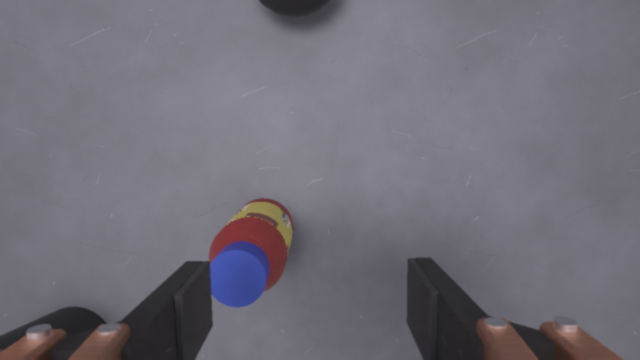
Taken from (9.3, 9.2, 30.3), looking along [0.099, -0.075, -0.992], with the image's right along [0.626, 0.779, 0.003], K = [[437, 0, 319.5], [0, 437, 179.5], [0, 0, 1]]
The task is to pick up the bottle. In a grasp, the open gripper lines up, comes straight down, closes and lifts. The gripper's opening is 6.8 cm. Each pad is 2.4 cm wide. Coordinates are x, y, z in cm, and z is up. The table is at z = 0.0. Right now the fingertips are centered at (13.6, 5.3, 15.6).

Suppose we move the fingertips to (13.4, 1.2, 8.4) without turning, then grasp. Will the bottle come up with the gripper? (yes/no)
yes

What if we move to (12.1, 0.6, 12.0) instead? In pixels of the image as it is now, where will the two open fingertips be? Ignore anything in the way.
(129, 300) and (285, 298)

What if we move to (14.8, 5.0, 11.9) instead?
(244, 285) and (400, 283)

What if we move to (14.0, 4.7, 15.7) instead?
(206, 314) and (400, 311)

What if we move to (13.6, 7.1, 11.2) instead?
(266, 230) and (419, 228)
